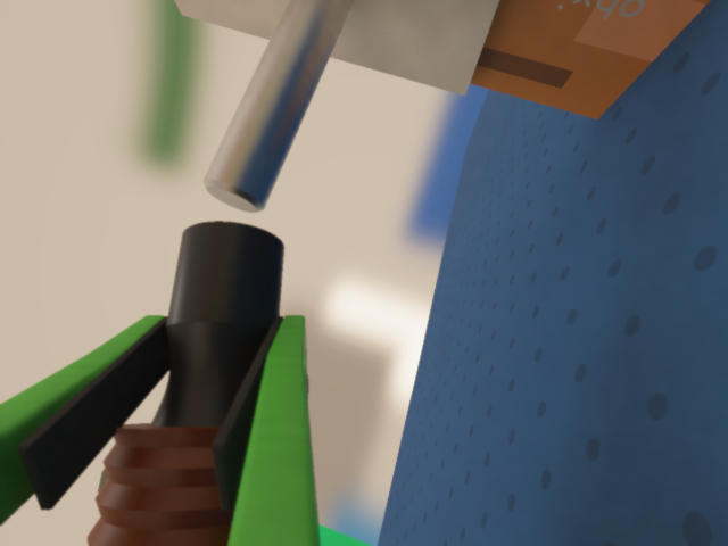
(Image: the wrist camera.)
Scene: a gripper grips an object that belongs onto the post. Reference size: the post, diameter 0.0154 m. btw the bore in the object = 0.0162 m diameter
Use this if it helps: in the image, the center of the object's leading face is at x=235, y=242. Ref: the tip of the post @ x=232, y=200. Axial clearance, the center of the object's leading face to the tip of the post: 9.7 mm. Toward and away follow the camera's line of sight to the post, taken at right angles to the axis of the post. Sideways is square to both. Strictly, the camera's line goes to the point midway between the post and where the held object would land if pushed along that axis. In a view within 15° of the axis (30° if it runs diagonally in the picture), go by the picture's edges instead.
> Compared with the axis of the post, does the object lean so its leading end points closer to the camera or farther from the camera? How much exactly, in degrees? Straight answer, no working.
farther, 15°
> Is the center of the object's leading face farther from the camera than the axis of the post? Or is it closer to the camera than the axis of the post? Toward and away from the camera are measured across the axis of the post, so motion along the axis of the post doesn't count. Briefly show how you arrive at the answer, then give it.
Leading end at x=235, y=242, post at x=232, y=200
Gap along the axis ≈ 9.7 mm
Pushed straight on, it lands at x=251, y=206
Its miss has a component of 3.0 px closer to the camera
Scale that way ≈ 1.02 px/mm
Offset = 3.0 / 1.02 = 2.9 mm
=> closer
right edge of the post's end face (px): x=257, y=211
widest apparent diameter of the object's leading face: 103 px
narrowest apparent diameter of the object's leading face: 38 px
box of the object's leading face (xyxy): [182, 220, 284, 260]
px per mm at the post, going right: 4.4
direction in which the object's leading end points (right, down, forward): [0.00, -0.94, 0.33]
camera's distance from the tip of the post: 9.9 cm
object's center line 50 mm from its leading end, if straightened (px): x=140, y=459
